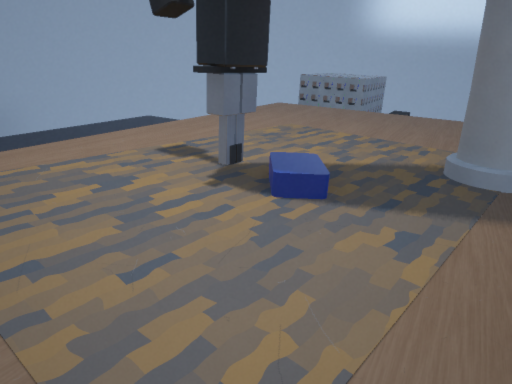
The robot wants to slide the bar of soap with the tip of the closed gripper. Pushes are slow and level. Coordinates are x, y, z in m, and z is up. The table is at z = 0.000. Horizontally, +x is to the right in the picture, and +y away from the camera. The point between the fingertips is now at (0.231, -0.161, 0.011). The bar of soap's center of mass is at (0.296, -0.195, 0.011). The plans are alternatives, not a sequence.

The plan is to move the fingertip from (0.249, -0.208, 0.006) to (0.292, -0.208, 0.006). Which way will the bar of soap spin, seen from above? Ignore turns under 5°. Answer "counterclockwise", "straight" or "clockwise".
counterclockwise

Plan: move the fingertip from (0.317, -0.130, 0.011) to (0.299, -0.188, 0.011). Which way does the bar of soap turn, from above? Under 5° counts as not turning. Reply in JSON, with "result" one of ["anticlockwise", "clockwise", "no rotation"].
{"result": "no rotation"}

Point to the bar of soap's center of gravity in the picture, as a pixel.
(296, 173)

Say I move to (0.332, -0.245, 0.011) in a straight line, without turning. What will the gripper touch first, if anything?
The bar of soap

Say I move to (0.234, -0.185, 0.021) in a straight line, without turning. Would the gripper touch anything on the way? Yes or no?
No

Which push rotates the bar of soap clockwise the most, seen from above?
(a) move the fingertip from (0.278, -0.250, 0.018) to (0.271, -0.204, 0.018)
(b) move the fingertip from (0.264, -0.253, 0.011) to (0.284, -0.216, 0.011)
(a)

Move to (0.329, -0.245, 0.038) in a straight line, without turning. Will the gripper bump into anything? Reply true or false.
true
